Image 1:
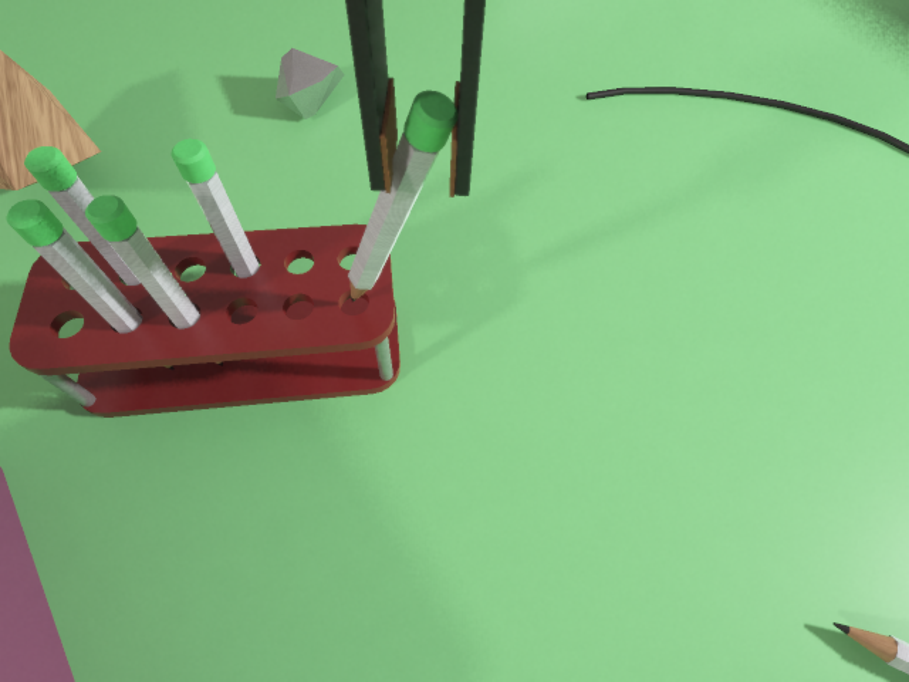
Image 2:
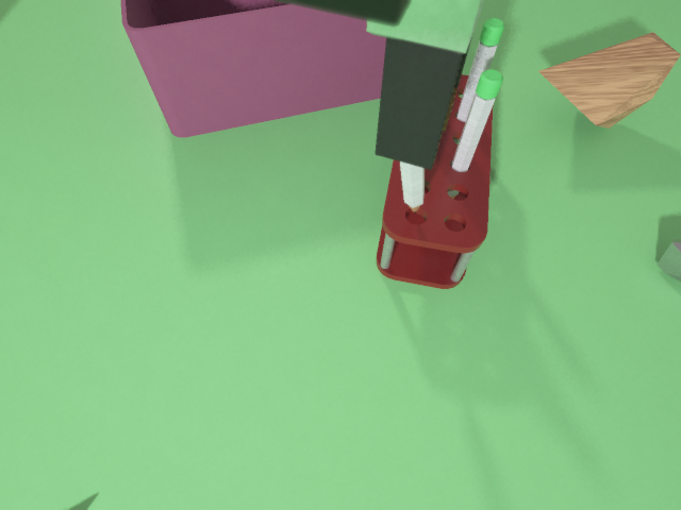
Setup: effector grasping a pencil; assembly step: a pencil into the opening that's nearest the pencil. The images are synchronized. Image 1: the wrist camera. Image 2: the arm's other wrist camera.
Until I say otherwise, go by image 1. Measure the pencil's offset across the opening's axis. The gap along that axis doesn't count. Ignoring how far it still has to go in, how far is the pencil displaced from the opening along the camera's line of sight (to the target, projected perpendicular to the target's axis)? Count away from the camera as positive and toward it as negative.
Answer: -1 mm
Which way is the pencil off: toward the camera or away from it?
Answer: Toward the camera, 1 mm.
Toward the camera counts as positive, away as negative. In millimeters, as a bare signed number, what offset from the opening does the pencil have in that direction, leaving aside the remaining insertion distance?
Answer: 1
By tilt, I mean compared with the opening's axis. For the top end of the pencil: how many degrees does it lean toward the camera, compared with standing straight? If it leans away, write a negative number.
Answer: +11°
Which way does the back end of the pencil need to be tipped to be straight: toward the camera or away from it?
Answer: The back end needs to be tipped away from the camera.
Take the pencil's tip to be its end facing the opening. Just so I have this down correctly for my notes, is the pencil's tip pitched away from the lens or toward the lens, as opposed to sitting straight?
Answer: Away
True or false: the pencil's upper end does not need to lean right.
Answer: true
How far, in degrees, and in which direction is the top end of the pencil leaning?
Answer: 15° to the right
